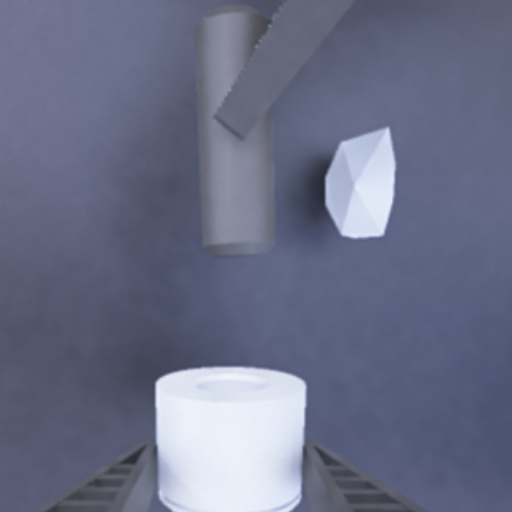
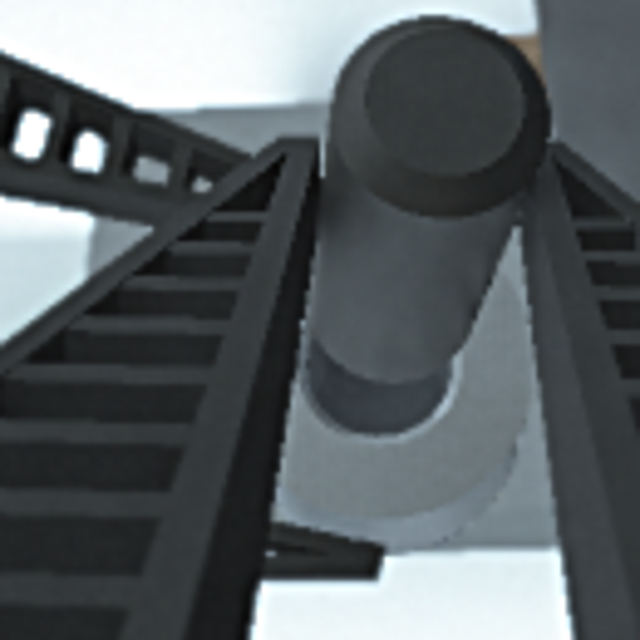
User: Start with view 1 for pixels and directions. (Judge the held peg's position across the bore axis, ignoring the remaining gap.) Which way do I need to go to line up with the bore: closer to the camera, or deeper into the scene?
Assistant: Closer to the camera.
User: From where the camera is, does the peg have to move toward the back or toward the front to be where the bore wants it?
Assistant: front
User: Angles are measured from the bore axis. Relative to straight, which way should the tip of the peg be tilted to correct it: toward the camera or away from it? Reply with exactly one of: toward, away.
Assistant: away
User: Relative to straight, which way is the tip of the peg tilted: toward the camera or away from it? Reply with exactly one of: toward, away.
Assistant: toward
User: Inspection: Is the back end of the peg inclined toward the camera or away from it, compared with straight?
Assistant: The back end is inclined 5° away from the camera.
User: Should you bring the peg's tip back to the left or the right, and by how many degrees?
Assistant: The left, 3°
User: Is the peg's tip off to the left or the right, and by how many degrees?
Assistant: The right, 3°
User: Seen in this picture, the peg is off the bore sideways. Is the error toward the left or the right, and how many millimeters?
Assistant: Toward the right, 1 mm
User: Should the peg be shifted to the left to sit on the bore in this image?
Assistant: Yes
